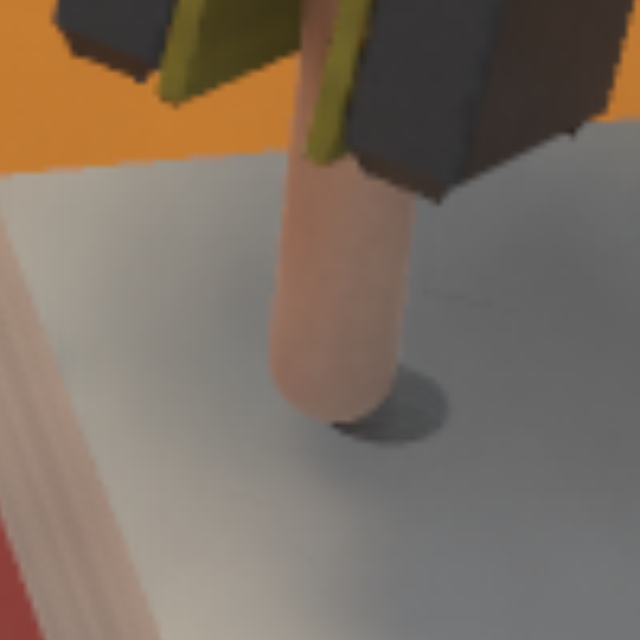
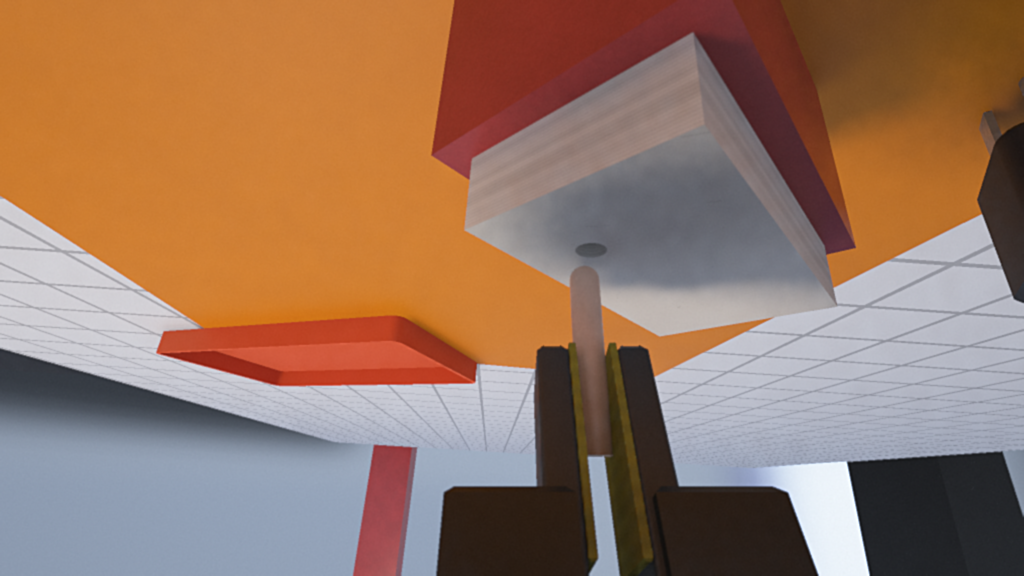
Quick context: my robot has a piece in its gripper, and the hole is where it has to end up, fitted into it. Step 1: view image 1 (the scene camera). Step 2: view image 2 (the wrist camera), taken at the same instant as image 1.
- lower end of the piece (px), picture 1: (327, 407)
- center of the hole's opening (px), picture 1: (382, 403)
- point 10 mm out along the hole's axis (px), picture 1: (394, 172)
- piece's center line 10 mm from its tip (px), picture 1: (352, 180)
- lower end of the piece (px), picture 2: (583, 267)
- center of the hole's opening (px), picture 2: (591, 250)
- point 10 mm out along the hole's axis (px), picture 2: (591, 311)
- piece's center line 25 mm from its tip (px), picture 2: (593, 430)
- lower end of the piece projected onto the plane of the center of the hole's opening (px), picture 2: (583, 259)
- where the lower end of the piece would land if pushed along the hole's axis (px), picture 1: (325, 440)
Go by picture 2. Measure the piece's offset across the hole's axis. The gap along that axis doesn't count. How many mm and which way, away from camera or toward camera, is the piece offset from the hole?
3 mm away from the camera.
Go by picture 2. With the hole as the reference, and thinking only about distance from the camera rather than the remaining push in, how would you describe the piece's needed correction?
Closer to the camera
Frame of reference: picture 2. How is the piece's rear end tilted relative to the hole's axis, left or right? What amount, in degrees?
right, 3°
